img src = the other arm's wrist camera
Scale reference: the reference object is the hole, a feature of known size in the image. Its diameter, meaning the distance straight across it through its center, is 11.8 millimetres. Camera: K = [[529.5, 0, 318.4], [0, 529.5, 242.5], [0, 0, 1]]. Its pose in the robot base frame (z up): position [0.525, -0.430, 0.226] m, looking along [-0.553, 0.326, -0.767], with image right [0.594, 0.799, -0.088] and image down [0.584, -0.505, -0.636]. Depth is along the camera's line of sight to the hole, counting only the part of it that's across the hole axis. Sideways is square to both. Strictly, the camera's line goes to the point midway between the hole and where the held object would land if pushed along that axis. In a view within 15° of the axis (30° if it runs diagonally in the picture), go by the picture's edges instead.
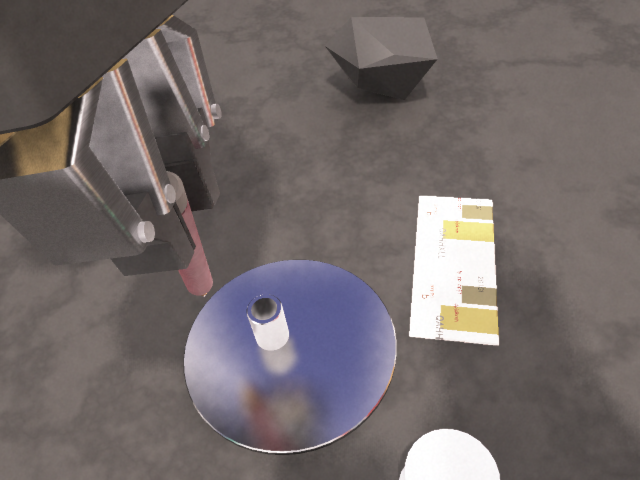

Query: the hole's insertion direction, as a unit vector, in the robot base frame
[0.00, 0.00, -1.00]
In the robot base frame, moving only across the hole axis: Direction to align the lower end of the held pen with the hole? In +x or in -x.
+x
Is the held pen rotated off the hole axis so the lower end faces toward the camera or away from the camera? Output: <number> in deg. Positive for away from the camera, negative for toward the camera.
+19.7
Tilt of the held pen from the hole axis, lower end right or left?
left
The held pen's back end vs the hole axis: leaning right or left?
right
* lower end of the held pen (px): [204, 295]
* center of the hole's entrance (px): [264, 308]
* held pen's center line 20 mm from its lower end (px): [198, 280]
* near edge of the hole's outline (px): [268, 318]
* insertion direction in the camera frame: [0.09, 0.64, 0.77]
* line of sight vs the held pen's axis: 18.2 deg
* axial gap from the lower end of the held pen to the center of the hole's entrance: 16.5 mm
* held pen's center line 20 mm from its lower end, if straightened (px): [191, 266]
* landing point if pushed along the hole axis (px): [213, 315]
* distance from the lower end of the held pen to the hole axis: 22.9 mm
